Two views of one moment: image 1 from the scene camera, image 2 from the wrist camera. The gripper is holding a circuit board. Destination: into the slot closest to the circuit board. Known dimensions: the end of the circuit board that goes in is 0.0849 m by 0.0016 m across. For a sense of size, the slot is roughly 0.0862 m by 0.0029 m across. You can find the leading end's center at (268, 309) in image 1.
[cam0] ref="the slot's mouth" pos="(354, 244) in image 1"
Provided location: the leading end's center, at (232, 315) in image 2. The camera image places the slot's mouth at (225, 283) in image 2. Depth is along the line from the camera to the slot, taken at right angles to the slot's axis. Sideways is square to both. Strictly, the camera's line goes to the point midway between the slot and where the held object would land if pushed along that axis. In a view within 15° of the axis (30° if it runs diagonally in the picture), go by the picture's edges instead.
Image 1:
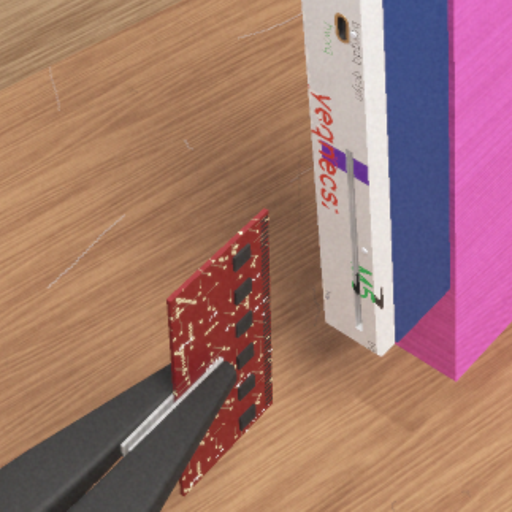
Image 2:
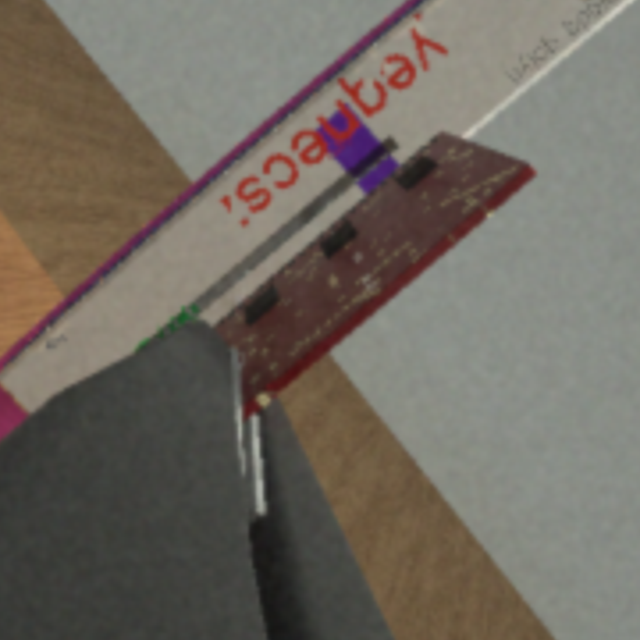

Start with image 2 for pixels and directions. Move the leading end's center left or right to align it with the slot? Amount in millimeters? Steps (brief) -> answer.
Leading end at (232, 315), slot at (225, 283)
Gap along the axis ≈ 40.8 mm
Pushed straight in, it lands at (253, 260)
Its miss has a component of 28.2 px right
Scale that way ≈ 5.11 px/mm
Offset = 28.2 / 5.11 = 5.5 mm
=> Left, 5.5 mm
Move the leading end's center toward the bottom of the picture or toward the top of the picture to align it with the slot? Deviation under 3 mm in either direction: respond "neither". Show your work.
Leading end at (232, 315), slot at (225, 283)
Gap along the axis ≈ 40.8 mm
Pushed straight in, it lands at (253, 260)
Its miss has a component of 23.7 px toward the top of the picture
Scale that way ≈ 5.0 px/mm
Offset = 23.7 / 5.0 = 4.7 mm
=> Down
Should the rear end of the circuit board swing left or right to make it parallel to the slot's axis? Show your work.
Leading end at (232, 315)
10 mm back along its center line: (232, 334)
If it were straight, that would be at (225, 333)
The difference has a component of 7.3 px right
At about 6.94 px/mm, that's 7.3 / 6.94 = 1.1 mm
Its rear end leans asin(1.1 / 10) = 6° that way, so its leading end points left
=> Left
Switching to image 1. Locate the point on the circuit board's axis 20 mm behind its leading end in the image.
(227, 350)
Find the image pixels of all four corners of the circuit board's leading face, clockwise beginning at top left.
(264, 212), (268, 214), (273, 398), (269, 396)
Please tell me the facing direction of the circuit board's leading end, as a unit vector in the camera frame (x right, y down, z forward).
[0.56, -0.47, 0.68]
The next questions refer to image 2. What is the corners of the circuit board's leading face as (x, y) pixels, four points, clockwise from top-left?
(44, 470), (430, 138), (437, 146), (51, 477)
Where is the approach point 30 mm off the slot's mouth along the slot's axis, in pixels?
(205, 325)
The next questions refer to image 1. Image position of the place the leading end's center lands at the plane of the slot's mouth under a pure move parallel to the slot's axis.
(353, 229)
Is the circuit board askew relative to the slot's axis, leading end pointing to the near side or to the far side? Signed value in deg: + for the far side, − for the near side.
6
